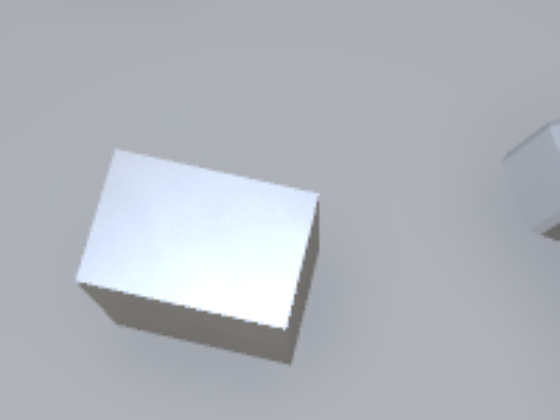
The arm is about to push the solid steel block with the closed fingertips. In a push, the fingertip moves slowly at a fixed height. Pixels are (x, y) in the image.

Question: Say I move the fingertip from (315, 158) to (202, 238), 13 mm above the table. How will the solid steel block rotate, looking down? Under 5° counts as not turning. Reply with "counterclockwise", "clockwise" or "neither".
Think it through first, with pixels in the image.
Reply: In the image, it goes mostly left.
The center of mass is at (209, 264). Projected to the push's height, it's at (215, 279).
The push's line passes above the center of mass.
Pushing left, above the center of mass, turns it counterclockwise.
Answer: counterclockwise
